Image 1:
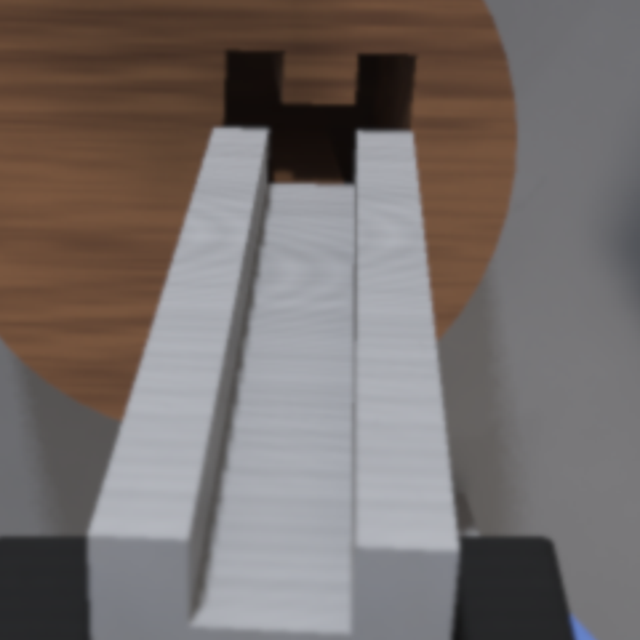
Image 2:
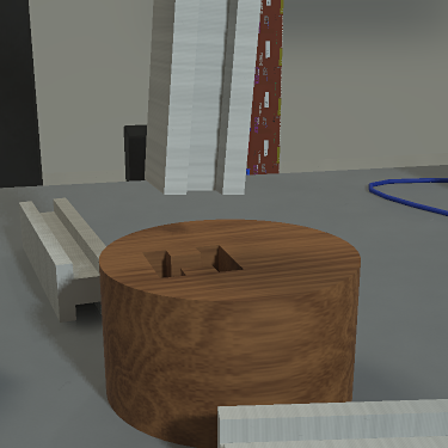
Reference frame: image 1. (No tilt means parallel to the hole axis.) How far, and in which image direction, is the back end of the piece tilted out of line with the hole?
5.3° to the left
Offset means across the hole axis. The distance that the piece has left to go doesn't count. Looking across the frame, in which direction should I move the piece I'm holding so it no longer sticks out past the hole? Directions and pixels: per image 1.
To the right.
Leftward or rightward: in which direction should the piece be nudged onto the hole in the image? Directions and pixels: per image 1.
Rightward
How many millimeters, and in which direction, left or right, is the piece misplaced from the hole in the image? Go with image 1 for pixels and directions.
2.3 mm, left
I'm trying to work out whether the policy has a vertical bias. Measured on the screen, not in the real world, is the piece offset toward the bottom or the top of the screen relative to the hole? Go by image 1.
Bottom
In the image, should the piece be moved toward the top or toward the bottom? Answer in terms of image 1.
Top
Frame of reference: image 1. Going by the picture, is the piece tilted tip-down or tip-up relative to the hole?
tip-up
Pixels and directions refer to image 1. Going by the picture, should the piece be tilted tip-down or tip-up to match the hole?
tip-down
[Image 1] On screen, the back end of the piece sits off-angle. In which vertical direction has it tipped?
Down
